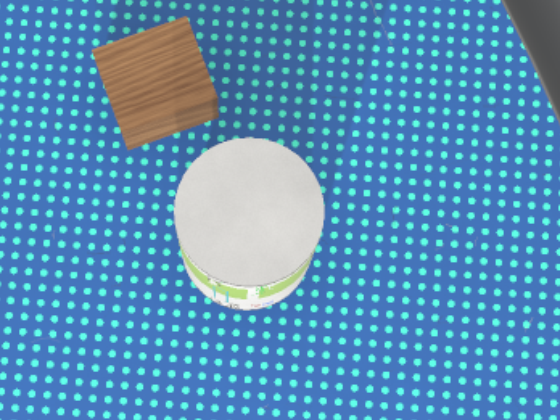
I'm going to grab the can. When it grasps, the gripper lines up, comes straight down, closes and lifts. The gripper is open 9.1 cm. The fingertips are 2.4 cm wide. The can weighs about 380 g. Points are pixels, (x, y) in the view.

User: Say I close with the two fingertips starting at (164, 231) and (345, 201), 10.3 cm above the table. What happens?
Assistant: It's held firmly, and lifts cleanly.
